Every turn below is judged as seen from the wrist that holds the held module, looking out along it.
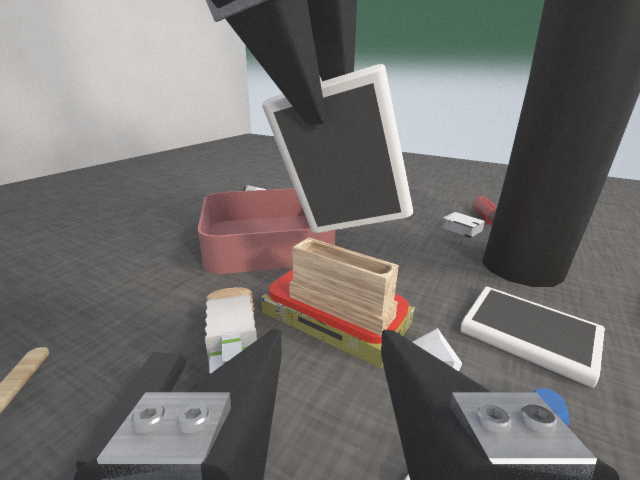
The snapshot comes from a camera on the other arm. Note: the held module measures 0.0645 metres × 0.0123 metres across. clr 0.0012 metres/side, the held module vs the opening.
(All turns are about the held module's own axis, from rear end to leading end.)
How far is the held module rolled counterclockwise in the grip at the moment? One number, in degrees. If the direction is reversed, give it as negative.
29
